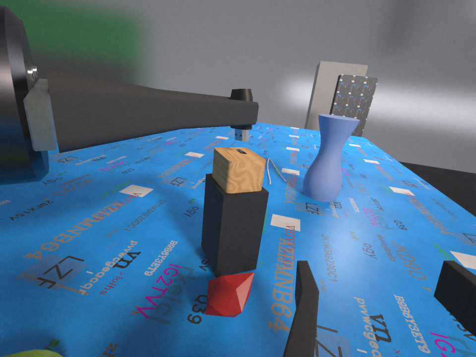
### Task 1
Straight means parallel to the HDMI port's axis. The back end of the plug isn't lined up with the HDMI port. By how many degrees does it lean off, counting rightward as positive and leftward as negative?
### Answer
-6°
